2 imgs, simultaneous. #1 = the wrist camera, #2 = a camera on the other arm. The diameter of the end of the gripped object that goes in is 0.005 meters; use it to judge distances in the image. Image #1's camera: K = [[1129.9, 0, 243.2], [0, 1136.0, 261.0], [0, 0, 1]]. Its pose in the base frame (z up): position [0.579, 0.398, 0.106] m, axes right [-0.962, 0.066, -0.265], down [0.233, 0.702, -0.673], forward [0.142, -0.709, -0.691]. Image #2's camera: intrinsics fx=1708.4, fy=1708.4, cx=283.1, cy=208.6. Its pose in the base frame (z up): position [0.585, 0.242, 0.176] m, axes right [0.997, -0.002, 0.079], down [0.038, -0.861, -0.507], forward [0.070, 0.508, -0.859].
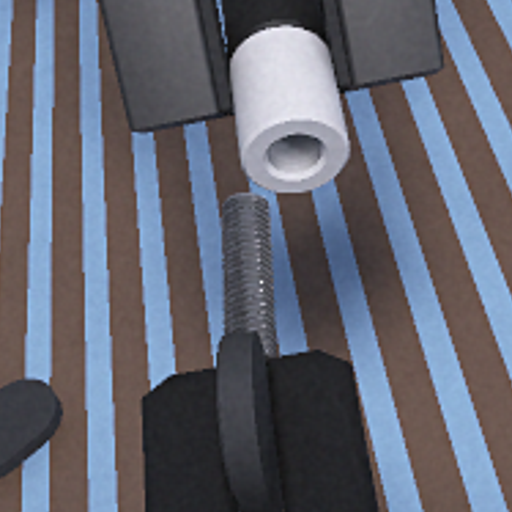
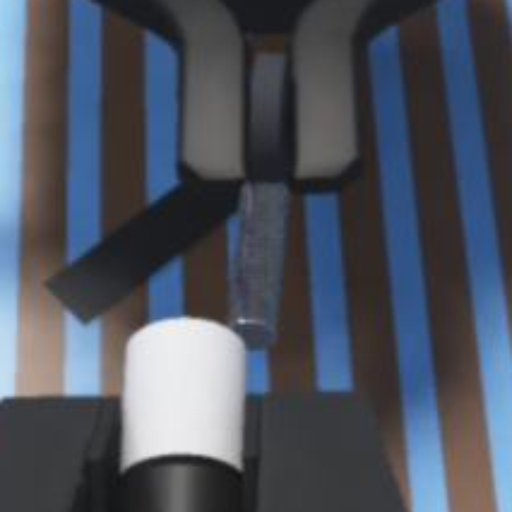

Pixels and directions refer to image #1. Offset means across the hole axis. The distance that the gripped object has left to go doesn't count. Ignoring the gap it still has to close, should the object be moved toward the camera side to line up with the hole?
Yes
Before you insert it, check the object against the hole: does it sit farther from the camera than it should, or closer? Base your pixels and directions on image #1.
Farther
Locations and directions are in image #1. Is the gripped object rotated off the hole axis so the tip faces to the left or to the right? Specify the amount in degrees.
4° right
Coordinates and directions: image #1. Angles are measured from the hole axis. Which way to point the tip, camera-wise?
Away from the camera.
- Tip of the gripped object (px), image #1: (245, 206)
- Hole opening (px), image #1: (295, 157)
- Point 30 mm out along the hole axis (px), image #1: (339, 413)
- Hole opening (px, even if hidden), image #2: (186, 348)
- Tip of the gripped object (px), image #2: (250, 337)
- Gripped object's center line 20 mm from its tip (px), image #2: (267, 178)
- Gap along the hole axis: 2.8 mm
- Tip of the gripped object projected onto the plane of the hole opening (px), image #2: (250, 362)
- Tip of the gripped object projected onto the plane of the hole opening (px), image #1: (243, 186)
